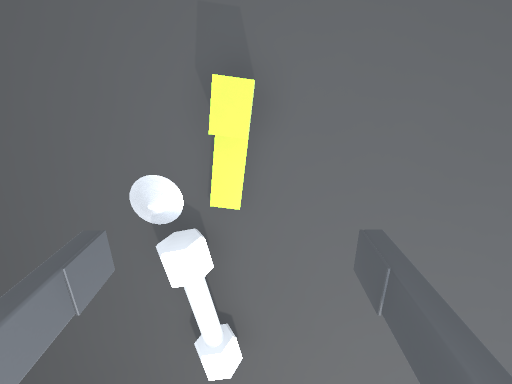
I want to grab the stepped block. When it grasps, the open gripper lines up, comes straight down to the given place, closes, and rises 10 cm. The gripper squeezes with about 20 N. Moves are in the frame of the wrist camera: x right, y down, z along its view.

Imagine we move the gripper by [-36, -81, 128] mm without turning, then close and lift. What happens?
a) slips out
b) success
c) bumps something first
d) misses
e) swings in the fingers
b

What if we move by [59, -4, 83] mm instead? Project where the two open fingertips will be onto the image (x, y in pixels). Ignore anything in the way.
[260, 218] and [395, 217]

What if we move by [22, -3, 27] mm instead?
[186, 231] and [380, 230]

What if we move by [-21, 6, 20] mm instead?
[89, 254] and [294, 254]

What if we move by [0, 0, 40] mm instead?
[151, 233] and [327, 233]

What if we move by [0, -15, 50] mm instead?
[158, 205] and [323, 205]

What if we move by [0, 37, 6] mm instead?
[119, 338] and [350, 338]

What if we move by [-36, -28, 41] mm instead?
[84, 181] and [259, 180]

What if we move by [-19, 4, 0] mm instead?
[62, 261] and [306, 261]
